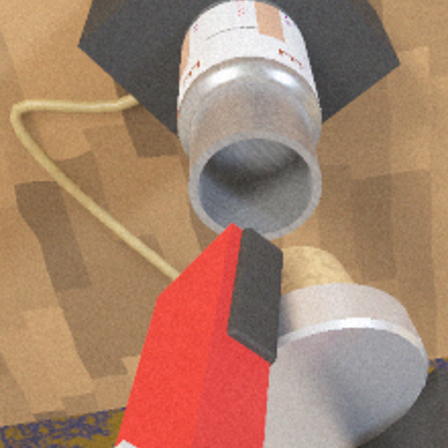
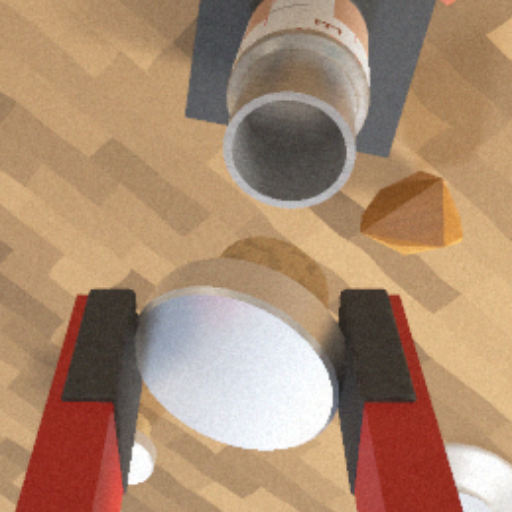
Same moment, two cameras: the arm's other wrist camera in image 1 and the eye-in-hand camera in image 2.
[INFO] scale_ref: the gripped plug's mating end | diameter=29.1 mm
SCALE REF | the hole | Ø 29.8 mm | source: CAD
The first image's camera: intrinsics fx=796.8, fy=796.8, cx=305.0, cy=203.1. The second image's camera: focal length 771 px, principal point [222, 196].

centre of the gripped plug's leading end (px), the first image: [287, 291]
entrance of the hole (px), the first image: [255, 188]
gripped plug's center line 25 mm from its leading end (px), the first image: [320, 388]
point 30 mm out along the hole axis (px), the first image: [262, 262]
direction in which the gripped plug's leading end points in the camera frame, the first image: [-0.26, -0.63, 0.73]
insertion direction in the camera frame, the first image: [-0.10, -0.57, 0.82]
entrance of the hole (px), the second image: [288, 152]
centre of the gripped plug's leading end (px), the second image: [271, 284]
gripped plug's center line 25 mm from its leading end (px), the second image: [234, 366]
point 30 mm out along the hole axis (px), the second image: [278, 215]
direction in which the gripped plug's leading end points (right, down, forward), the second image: [0.33, -0.53, 0.78]
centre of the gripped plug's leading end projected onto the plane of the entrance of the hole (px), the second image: [288, 175]
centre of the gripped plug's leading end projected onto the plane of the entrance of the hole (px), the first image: [272, 170]
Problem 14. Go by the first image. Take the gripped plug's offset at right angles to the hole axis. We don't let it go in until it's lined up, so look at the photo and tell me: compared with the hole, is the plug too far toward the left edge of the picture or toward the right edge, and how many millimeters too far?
Toward the right edge, 4.7 mm
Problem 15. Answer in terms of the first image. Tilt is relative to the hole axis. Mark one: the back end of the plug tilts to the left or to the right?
right
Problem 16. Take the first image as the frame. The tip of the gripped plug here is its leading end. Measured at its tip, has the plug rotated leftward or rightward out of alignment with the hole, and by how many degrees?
Leftward, 9°
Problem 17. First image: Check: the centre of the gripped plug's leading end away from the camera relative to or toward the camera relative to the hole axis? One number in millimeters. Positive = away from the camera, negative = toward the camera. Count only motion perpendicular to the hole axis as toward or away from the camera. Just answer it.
-4.9
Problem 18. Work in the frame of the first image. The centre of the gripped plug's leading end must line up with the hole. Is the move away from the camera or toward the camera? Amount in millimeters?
away, 4.9 mm
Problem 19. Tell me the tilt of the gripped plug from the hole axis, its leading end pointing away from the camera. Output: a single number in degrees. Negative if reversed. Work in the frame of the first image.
-6
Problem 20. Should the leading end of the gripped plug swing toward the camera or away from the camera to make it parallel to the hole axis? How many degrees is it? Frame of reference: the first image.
away, 6°
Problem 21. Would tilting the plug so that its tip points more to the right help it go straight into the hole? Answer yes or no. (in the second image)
no
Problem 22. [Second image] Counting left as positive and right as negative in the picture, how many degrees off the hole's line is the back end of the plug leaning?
11°
